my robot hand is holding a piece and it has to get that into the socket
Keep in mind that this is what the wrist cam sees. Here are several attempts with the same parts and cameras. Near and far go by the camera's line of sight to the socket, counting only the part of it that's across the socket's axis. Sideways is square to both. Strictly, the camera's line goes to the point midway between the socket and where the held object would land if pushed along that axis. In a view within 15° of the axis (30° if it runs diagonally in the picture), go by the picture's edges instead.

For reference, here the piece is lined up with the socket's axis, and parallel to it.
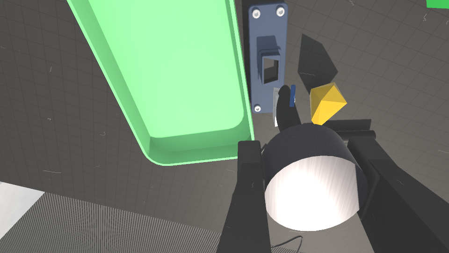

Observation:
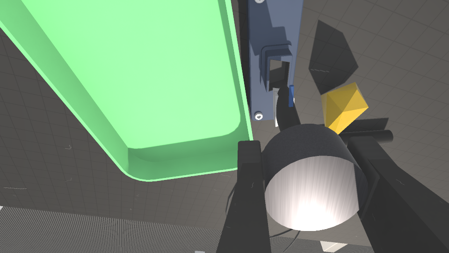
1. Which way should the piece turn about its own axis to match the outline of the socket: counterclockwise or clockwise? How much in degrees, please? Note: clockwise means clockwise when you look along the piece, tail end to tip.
Clockwise, 2.0 degrees
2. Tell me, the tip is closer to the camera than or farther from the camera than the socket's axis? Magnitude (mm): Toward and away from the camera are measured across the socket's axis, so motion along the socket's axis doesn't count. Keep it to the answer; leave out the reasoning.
Farther, 9 mm
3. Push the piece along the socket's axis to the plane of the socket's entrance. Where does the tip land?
x=277, y=90
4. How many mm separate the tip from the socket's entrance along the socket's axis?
12 mm

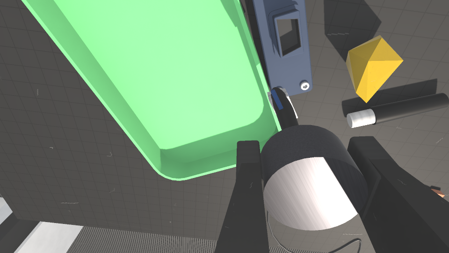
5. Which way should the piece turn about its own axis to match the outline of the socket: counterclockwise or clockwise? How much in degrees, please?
Clockwise, 12.7 degrees
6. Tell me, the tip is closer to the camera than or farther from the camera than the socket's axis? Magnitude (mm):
Farther, 24 mm
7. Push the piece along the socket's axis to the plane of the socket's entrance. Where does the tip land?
x=276, y=87
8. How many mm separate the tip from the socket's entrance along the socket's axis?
20 mm

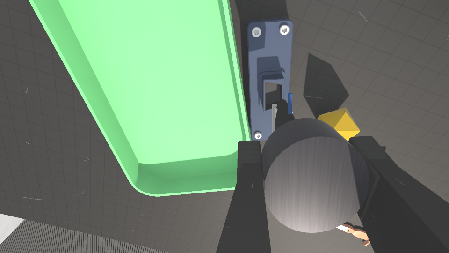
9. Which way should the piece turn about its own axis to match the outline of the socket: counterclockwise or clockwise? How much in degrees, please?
0.0 degrees
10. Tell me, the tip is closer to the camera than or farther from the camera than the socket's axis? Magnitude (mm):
Farther, 4 mm
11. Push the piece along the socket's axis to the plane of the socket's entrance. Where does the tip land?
x=275, y=102
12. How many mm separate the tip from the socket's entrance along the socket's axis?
22 mm

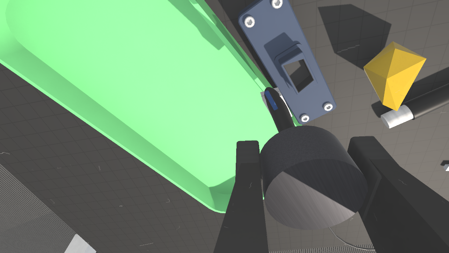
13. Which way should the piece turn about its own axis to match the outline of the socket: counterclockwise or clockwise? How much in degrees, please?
Counterclockwise, 3.2 degrees
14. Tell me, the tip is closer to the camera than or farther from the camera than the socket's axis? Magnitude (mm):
Farther, 1 mm
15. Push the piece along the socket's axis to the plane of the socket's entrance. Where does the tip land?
x=271, y=90
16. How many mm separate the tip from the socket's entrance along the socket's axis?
13 mm
